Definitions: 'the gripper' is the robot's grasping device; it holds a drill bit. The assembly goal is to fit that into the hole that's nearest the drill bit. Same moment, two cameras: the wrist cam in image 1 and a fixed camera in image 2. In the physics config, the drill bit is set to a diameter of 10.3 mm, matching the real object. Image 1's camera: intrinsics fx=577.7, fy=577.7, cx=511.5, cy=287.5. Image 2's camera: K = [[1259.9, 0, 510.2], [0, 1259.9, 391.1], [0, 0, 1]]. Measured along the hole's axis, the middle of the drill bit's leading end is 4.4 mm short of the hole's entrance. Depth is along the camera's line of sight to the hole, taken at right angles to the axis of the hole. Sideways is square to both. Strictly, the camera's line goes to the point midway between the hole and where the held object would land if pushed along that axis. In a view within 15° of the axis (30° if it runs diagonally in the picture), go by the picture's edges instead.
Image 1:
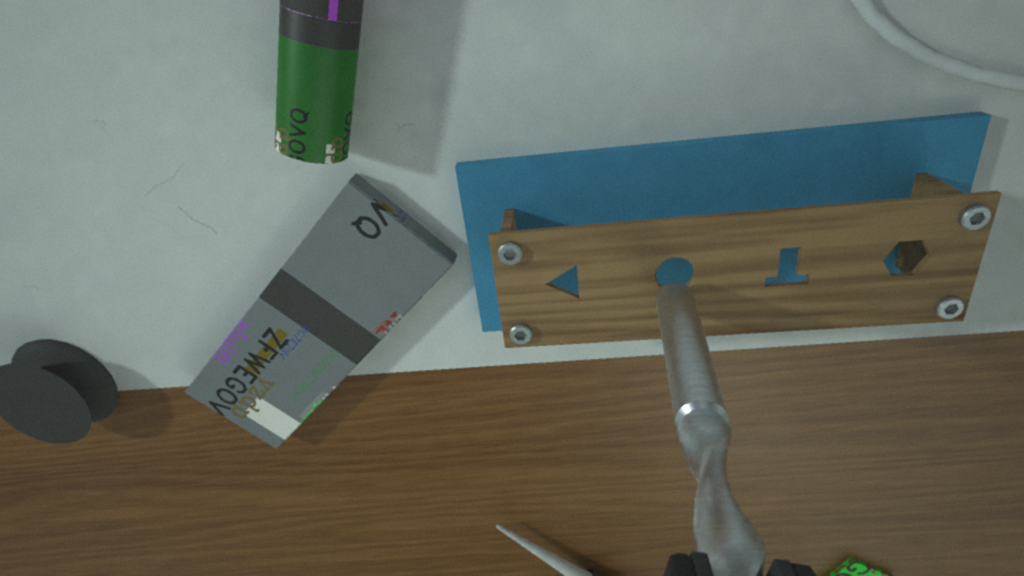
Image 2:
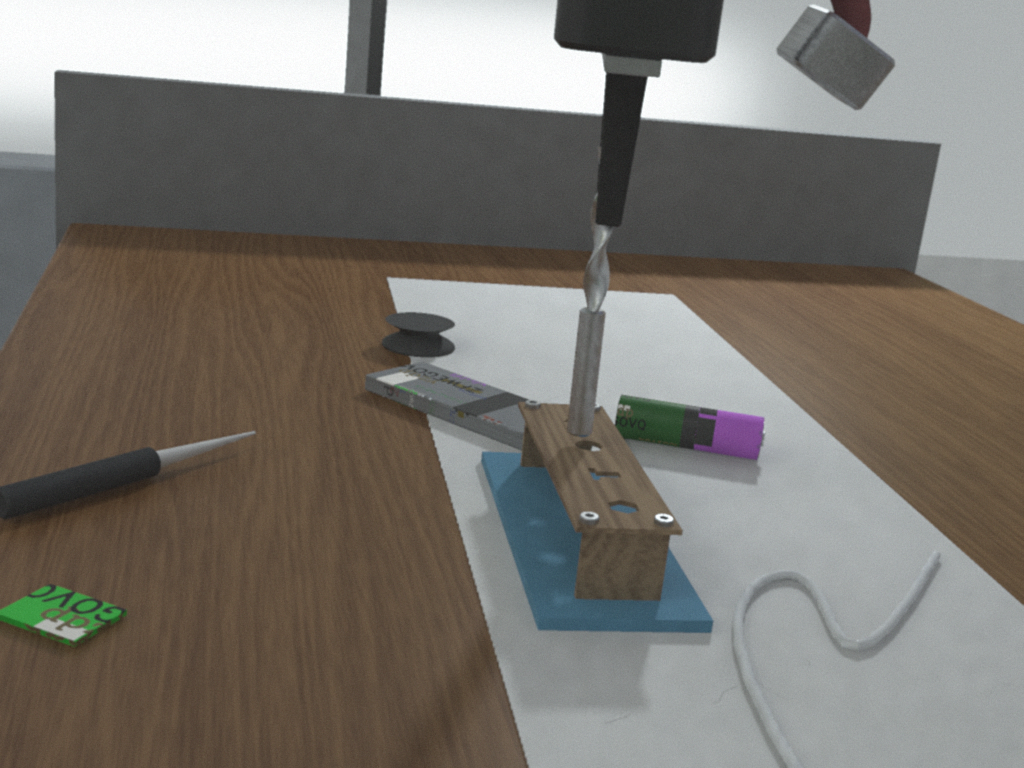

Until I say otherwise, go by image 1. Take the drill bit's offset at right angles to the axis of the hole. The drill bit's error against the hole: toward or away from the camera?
Away

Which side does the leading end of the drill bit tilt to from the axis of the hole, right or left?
right

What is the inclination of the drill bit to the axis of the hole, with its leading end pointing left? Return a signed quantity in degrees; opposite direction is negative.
-4
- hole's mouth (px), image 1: (675,275)
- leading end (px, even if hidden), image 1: (674,297)
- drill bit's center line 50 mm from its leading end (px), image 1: (701,420)
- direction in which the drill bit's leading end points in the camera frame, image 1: [0.13, -0.48, 0.87]
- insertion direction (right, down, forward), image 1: [0.07, -0.48, 0.87]
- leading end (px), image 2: (579,433)
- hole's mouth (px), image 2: (589,445)
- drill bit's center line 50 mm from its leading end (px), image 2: (592,311)
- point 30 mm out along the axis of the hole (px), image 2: (598,374)
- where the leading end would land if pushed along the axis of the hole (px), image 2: (577,444)
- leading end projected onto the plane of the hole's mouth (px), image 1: (671,289)
